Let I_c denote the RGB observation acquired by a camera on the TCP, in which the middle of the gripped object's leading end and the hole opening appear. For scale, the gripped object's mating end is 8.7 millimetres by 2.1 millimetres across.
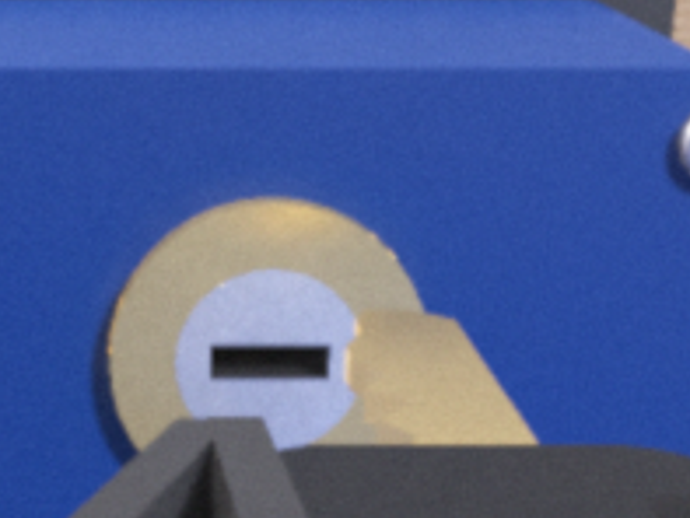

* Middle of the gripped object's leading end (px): x=383, y=324
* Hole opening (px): x=269, y=362
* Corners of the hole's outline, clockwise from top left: x=210, y=344, x=330, y=344, x=329, y=379, x=209, y=379
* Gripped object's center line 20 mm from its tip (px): x=427, y=403
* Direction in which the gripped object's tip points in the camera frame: [0.00, -0.34, 0.94]
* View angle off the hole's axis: 16 deg
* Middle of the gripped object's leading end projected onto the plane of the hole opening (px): x=349, y=261
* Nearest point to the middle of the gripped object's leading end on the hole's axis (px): x=294, y=434
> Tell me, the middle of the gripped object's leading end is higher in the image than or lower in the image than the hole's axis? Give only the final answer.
Higher
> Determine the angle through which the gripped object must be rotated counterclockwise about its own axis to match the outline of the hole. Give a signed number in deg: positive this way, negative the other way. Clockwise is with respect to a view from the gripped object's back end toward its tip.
0
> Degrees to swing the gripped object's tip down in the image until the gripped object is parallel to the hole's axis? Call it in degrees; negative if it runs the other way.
0
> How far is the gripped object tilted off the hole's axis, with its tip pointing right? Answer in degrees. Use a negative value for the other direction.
0
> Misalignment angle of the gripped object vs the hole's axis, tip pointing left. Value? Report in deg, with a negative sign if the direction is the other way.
0
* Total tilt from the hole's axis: 0 deg
